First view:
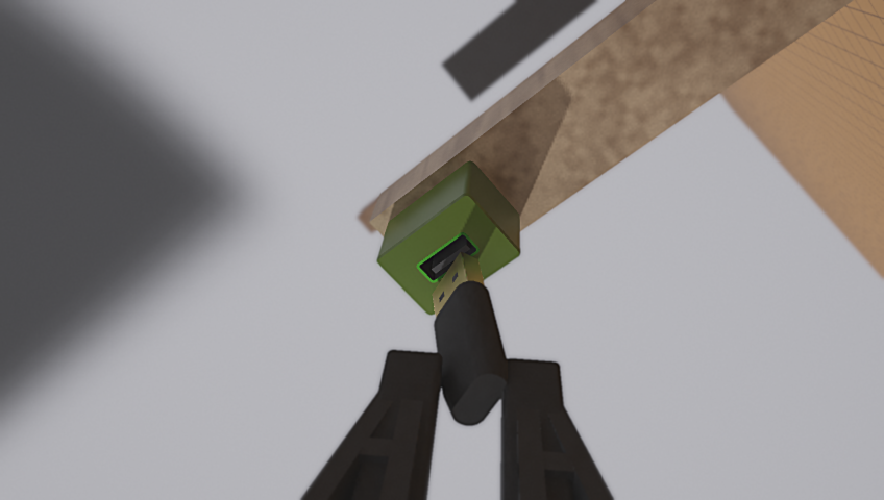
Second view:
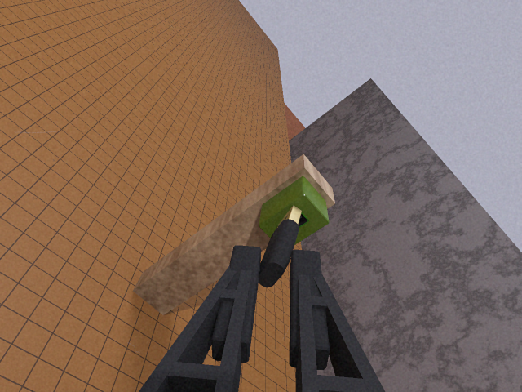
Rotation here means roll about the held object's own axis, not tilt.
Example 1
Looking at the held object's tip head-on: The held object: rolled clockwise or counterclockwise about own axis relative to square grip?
Counterclockwise
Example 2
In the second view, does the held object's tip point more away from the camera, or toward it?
Away
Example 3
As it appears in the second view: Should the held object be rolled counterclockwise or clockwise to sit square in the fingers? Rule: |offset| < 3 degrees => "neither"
Counterclockwise
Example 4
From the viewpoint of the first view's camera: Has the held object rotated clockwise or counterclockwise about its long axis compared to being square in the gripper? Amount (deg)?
Clockwise, 28.7 degrees
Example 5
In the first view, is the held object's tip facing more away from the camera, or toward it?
Away
